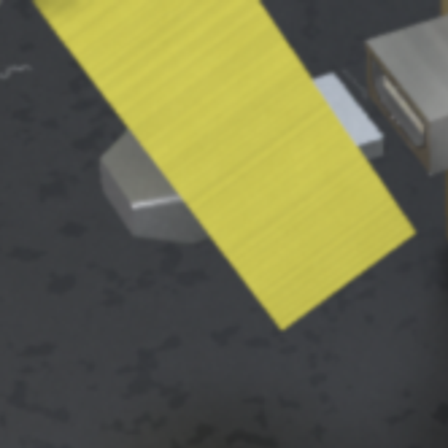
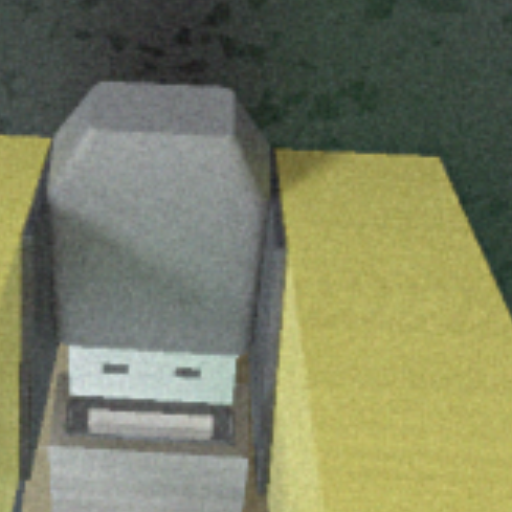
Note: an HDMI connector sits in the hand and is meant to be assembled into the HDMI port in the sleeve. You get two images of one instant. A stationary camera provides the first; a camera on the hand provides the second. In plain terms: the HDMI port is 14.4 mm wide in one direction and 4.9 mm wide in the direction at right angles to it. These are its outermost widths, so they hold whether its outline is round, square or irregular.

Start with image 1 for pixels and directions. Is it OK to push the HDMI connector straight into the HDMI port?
Yes. It's lined up and straight, so slide it straight in.
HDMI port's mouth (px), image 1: (398, 107)
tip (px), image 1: (360, 119)
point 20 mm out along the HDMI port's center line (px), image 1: (249, 156)
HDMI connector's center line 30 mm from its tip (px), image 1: (133, 192)
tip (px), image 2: (152, 380)
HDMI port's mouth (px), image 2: (150, 414)
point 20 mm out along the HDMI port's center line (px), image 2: (156, 267)
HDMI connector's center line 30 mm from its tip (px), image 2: (161, 130)
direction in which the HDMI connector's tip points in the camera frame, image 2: [0.00, 0.70, 0.71]
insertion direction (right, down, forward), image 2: [0.00, 0.70, 0.71]
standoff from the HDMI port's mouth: 5.2 mm
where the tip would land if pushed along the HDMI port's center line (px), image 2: (150, 415)
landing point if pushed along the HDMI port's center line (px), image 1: (398, 106)
